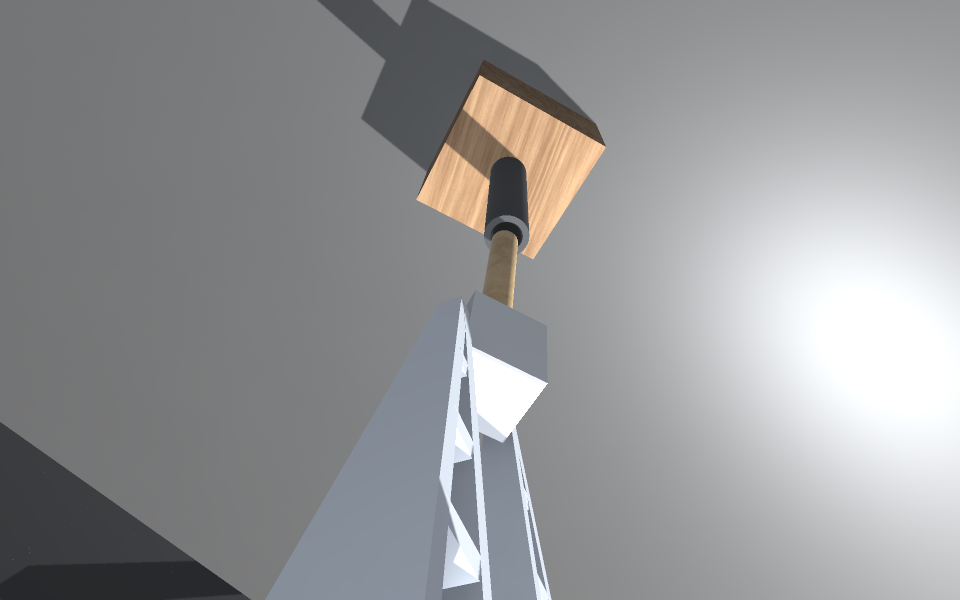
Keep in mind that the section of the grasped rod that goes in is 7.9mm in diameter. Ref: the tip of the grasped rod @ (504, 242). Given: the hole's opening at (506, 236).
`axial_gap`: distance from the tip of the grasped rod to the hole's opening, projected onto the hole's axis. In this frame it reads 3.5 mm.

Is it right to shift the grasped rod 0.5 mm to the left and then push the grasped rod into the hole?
No. That move goes the wrong way. Tilt the grasped rod's rear end 2° to the right, pivoting on its leading end. Move the grasped rod 0.5 mm to the right. Then guide it straight in.
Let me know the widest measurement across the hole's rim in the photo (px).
30
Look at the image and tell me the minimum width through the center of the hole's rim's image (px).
27
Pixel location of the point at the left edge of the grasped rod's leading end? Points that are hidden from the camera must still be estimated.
(491, 242)
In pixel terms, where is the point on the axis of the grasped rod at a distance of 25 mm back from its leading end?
(499, 281)
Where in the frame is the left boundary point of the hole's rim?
(491, 236)
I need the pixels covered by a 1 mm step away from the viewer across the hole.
3.0
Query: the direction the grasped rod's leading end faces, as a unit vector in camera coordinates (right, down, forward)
[0.09, -0.49, 0.87]
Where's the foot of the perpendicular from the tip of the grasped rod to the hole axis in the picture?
(506, 241)
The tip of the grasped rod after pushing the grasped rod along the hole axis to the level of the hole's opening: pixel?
(504, 237)
